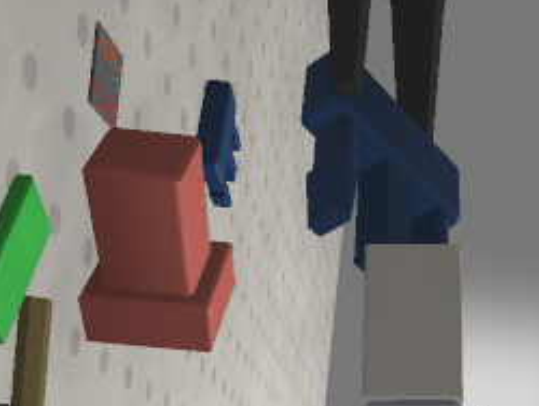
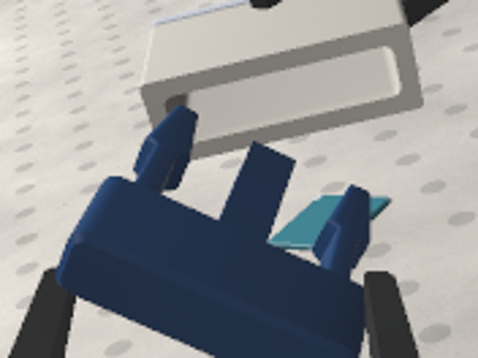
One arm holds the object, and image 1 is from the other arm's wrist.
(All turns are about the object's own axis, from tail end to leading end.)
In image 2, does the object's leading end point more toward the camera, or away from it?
Away
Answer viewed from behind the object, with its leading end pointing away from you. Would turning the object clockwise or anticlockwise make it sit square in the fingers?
Anticlockwise
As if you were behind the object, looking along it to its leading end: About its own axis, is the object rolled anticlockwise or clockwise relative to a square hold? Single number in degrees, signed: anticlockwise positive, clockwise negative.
-21
